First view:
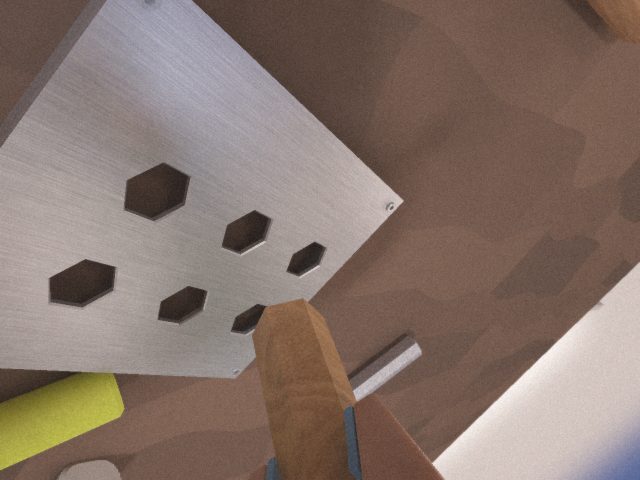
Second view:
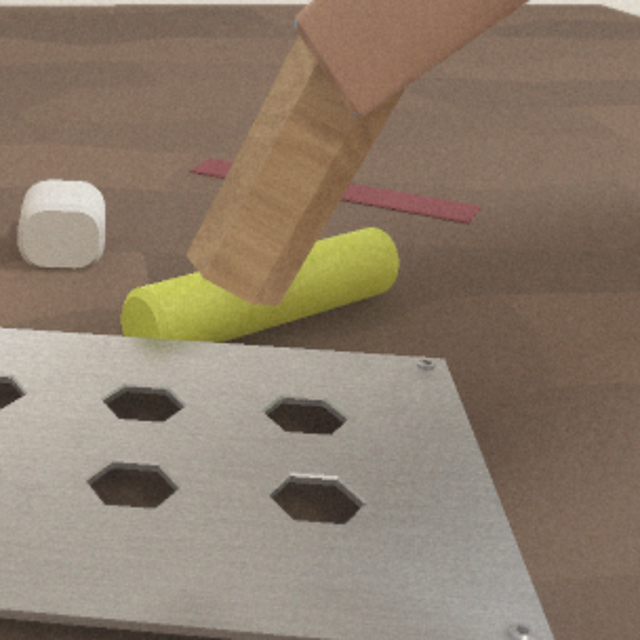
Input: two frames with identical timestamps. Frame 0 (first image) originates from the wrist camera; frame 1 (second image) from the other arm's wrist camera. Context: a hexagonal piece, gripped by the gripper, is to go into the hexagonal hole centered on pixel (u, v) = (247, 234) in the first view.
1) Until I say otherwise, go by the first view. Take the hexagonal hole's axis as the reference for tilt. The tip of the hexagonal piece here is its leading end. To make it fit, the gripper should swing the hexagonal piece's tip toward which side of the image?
Left

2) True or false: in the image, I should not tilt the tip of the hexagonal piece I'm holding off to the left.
False

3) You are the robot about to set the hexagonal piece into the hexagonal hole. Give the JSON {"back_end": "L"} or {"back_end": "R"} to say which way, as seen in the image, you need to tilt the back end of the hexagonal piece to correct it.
{"back_end": "R"}

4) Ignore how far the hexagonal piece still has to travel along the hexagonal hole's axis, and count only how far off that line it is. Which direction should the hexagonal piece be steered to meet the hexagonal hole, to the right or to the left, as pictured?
It should be steered to the right.

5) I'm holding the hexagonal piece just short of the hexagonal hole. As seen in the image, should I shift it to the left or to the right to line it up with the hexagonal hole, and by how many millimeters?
To the right, 6 mm

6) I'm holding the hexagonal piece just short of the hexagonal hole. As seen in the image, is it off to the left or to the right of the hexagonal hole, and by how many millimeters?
To the left, 6 mm

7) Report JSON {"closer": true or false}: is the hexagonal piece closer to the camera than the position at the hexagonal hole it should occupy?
{"closer": true}

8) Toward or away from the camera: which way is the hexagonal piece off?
Toward the camera

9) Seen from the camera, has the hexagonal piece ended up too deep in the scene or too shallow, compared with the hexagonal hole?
Too shallow

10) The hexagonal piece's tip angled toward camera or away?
away

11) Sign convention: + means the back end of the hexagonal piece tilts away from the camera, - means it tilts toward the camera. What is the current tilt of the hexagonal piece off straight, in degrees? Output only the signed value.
-19

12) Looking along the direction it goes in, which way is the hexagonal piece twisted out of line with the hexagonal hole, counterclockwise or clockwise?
It's twisted 9° clockwise out of line.

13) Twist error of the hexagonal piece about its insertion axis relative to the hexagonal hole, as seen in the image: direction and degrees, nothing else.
clockwise 9°
